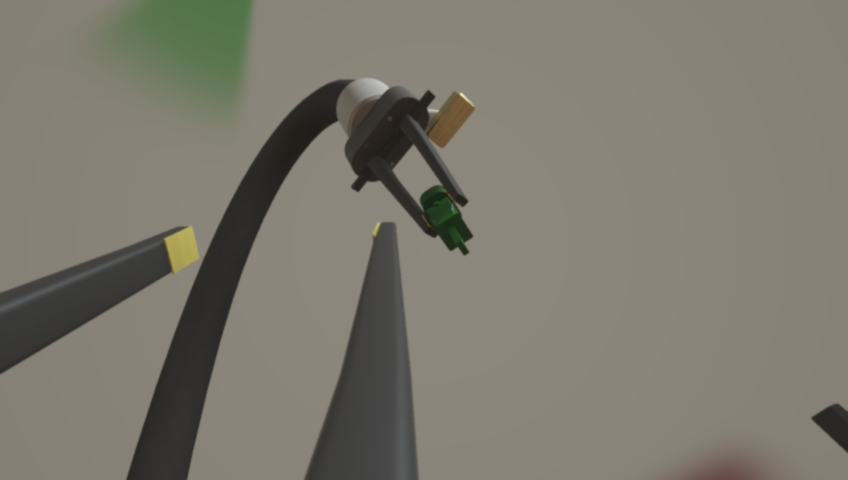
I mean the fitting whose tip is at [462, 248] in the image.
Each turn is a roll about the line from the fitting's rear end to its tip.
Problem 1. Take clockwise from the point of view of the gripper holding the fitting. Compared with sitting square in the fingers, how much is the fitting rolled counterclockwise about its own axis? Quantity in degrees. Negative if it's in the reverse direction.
17

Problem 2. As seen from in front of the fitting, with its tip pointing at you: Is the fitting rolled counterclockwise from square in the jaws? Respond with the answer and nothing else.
no

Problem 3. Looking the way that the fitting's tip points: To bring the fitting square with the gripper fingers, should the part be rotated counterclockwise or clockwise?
clockwise
